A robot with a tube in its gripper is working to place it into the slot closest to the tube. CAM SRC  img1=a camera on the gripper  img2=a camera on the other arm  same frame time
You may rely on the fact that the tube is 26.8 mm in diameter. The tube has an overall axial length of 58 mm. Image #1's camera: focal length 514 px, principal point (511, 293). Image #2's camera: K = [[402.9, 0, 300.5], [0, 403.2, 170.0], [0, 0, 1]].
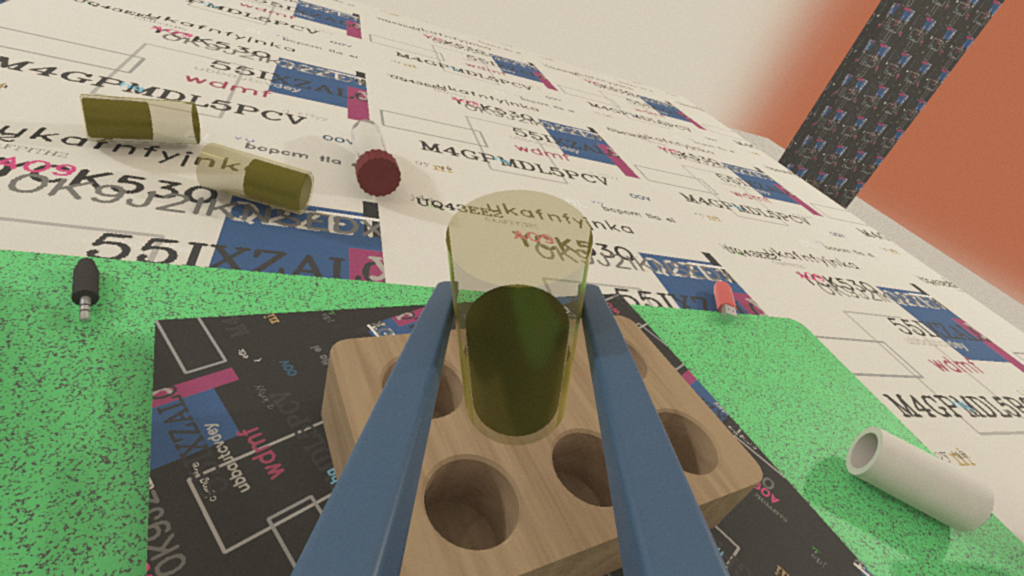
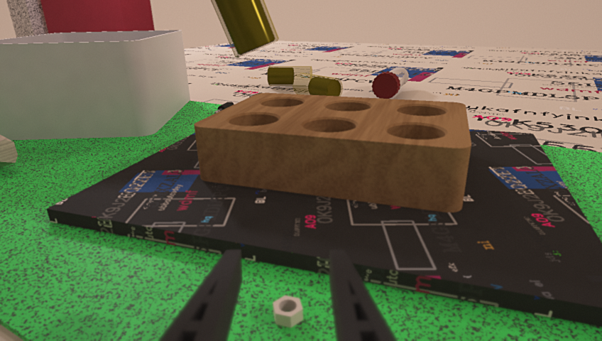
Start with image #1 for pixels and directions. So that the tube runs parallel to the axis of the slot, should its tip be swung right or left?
Left
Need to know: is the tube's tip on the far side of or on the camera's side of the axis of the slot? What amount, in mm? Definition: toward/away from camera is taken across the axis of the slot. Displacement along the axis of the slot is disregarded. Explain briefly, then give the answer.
Image #1: tip at (515, 400), slot at (473, 499)
Image #2: tip at (257, 49), slot at (253, 118)
Let g be the gap along the axis, d the offset away from image #1's camera, and s the offset to the right in image #1
s ≈ -0.9 mm
In image #1 it looks 26.6 mm out along the axis: 0.57 g + 0.82 d = 26.6
In image #2 it looks 38.4 mm out along the axis: 0.97 g + 0.08 d - 0.24 s = 38.4
Solving: g = 38.9 mm, d = 5.4 mm
Final answer: Far side, 5.4 mm
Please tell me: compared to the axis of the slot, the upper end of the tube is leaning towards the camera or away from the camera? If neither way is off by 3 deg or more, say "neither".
Towards
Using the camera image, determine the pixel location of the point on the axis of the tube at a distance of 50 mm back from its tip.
(518, 265)
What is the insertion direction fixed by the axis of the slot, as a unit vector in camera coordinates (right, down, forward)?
[-0.30, 0.78, 0.56]
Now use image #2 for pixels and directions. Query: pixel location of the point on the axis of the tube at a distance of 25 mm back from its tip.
(239, 4)
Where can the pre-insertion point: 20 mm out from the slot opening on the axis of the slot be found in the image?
(251, 84)
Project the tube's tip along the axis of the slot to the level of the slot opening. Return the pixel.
(261, 117)
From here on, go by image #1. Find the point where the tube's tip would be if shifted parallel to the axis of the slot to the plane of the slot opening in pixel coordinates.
(477, 483)
